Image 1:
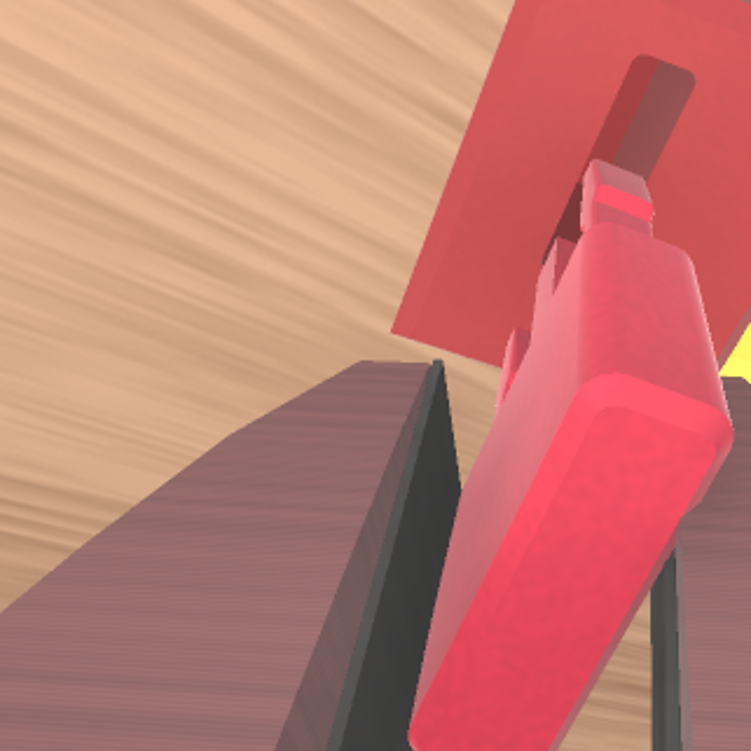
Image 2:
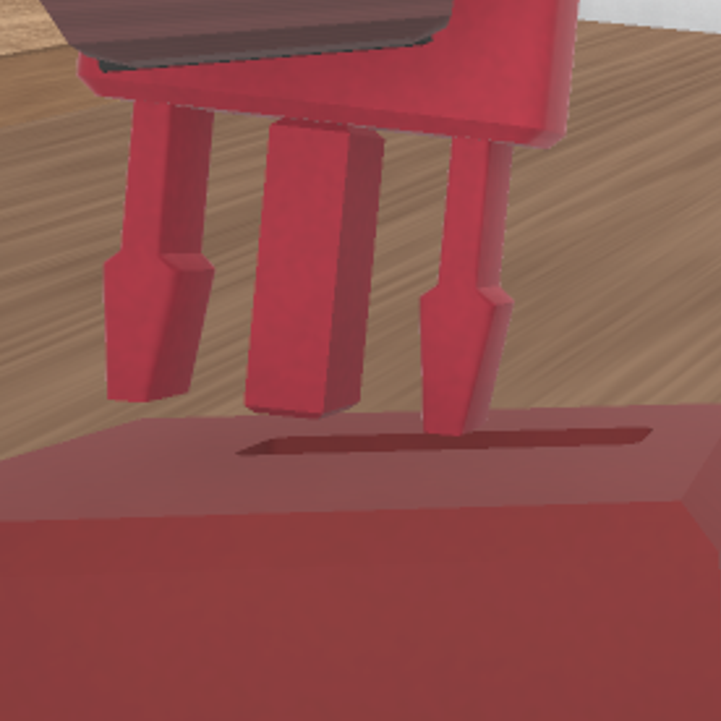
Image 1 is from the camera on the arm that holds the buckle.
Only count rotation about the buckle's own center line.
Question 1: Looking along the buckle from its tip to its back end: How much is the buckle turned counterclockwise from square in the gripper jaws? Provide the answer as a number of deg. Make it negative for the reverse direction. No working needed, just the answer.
22.5
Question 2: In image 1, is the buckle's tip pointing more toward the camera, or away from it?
away
